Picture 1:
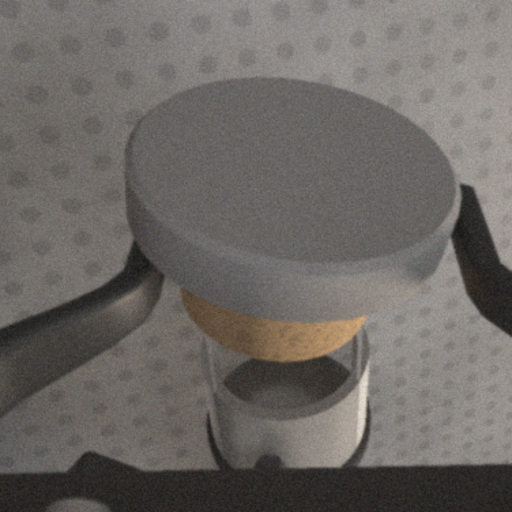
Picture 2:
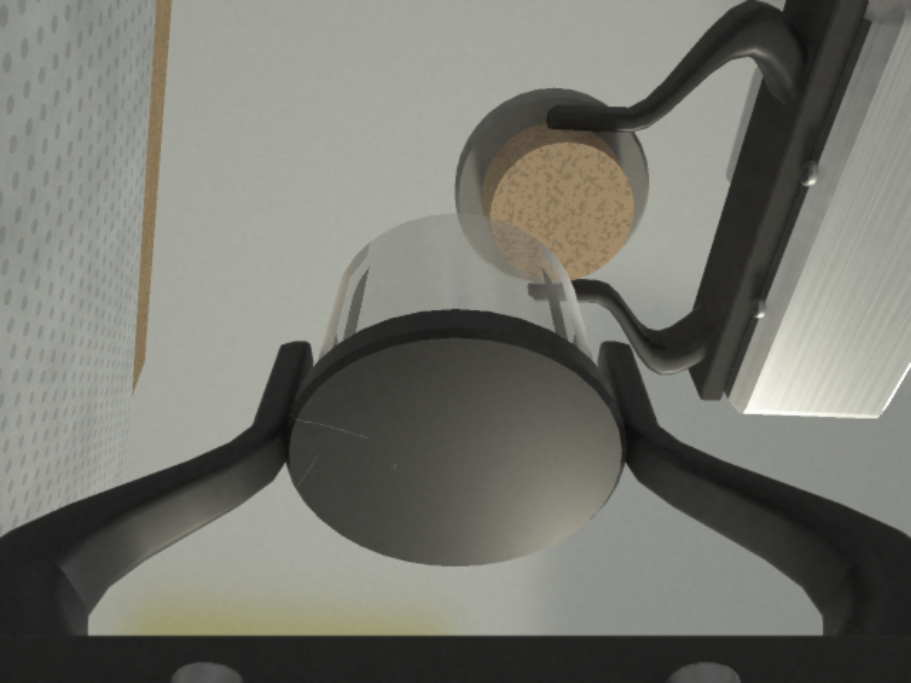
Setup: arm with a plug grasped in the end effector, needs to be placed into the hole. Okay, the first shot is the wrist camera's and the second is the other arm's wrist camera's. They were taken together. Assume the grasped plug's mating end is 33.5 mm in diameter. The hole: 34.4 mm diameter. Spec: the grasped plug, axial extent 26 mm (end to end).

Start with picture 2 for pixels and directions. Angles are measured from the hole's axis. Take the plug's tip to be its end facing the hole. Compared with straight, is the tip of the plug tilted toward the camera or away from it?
The tip is tilted 9° toward the camera.
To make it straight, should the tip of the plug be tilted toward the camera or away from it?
The tip should be tilted 9° away from the camera.
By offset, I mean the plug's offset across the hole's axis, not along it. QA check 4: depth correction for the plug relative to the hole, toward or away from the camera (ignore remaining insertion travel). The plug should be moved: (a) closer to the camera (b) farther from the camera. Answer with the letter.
a
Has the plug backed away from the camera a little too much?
Yes
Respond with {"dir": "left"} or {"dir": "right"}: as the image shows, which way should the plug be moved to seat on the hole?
{"dir": "left"}
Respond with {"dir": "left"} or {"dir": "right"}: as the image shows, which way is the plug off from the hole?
{"dir": "right"}
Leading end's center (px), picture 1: (276, 283)
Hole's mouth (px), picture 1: (285, 345)
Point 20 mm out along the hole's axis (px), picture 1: (281, 284)
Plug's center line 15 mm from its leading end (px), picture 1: (288, 213)
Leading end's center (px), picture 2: (561, 215)
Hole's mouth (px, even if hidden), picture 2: (455, 324)
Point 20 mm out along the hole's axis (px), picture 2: (455, 263)
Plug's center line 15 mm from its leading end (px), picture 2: (552, 197)
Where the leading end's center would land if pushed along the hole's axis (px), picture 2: (596, 332)
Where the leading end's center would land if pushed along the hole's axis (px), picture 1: (286, 435)
